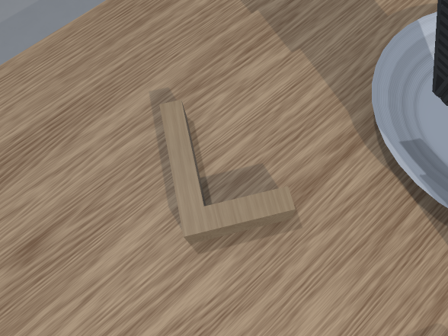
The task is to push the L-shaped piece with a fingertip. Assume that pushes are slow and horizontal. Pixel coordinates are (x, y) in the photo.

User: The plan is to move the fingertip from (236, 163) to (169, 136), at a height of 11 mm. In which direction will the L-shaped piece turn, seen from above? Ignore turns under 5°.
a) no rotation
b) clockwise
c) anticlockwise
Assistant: c
